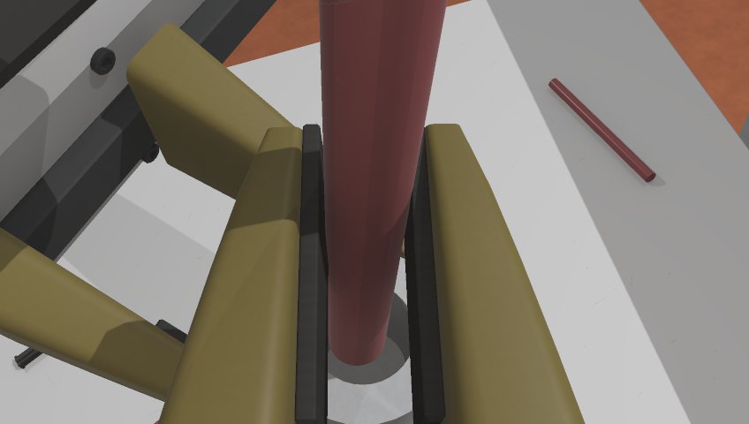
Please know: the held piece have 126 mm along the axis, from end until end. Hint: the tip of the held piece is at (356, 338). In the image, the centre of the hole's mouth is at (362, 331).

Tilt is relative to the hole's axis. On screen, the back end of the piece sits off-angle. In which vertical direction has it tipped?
Up
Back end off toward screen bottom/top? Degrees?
Toward screen top, 6°
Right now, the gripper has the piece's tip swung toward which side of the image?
Left
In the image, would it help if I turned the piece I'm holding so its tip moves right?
Yes
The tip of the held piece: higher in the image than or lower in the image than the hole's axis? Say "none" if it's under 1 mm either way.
Lower
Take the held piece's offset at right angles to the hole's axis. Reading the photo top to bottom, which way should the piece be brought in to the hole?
Toward the top
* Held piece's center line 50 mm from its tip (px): (371, 141)
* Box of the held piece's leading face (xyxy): [328, 312, 384, 365]
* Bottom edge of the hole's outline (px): (362, 384)
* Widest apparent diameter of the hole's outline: 104 px
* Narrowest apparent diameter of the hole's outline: 102 px
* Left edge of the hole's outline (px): (310, 331)
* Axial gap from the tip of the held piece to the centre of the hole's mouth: 2.8 mm
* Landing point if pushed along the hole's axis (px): (357, 342)
